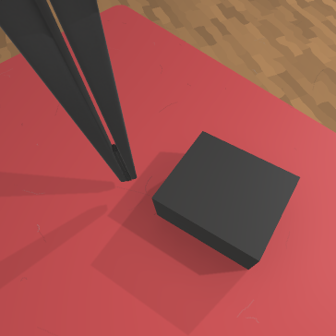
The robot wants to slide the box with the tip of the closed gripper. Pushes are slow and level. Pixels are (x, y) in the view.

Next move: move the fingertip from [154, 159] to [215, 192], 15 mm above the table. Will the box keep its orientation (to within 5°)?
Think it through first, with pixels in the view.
In the view, it goes mostly right.
The center of mass is at [224, 197].
The push's line passes through the center of mass.
Pushing right, through the center of mass, slides it with almost no turn.
Answer: Yes
